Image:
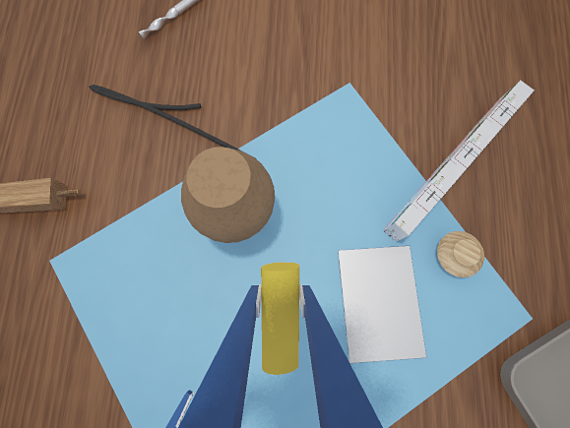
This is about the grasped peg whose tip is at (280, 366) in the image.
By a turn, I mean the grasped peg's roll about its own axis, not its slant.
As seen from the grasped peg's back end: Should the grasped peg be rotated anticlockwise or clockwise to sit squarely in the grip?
Clockwise
